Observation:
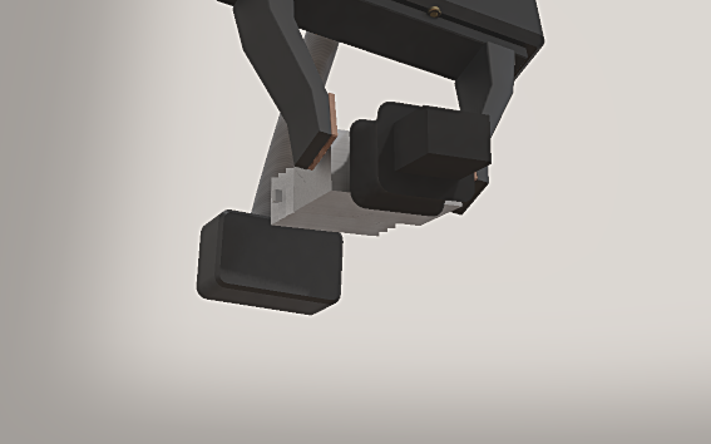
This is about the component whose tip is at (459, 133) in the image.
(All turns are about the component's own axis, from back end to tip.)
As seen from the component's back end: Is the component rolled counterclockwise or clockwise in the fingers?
clockwise
